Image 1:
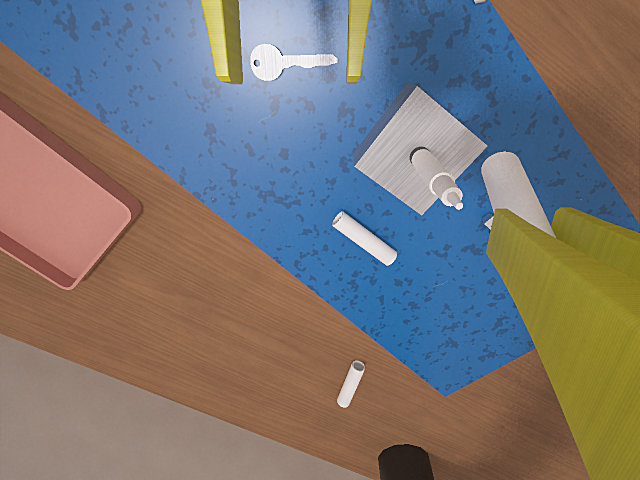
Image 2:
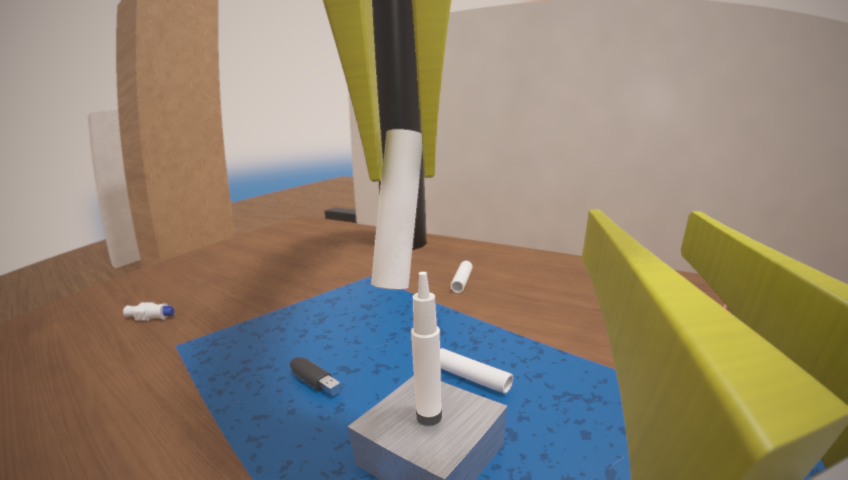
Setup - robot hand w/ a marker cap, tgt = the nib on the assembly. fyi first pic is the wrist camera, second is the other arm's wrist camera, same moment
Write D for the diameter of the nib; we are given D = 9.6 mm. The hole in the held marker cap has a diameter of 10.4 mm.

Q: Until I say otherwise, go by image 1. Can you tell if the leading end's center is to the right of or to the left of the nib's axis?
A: Right
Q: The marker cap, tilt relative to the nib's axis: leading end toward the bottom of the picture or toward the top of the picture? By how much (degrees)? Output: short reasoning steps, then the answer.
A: Leading end at (500, 166)
20 mm back along its center line: (512, 198)
If it were straight, that would be at (526, 185)
The difference has a component of 15.3 px toward the bottom of the picture
At about 3.0 px/mm, that's 15.3 / 3.0 = 5.1 mm
Its tail end leans asin(5.1 / 20) = 15° that way, so its leading end points toward the top of the picture
Answer: 15° up
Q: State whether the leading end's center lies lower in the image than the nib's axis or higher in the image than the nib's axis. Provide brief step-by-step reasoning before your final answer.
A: Leading end at (500, 166), nib at (459, 206)
Gap along the axis ≈ 2.3 mm
Pushed straight on, it lands at (497, 165)
Its miss has a component of 42.5 px toward the top of the picture
Scale that way ≈ 2.49 px/mm
Offset = 42.5 / 2.49 = 17.1 mm
Answer: Higher
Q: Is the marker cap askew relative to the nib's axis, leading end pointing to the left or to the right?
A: Right
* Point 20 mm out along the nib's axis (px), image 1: (477, 228)
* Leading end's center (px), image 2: (389, 286)
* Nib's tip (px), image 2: (422, 273)
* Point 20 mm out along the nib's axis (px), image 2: (420, 223)
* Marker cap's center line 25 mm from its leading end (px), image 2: (396, 214)
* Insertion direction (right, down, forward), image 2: [0.04, 0.95, 0.30]
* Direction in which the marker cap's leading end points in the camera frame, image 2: [-0.10, 0.99, 0.05]
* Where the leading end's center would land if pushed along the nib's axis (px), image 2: (390, 292)
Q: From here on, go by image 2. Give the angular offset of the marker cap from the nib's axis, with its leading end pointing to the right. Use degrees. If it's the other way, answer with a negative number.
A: -9
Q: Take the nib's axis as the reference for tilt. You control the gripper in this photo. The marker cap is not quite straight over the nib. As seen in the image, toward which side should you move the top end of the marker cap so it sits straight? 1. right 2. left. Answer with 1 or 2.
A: 2
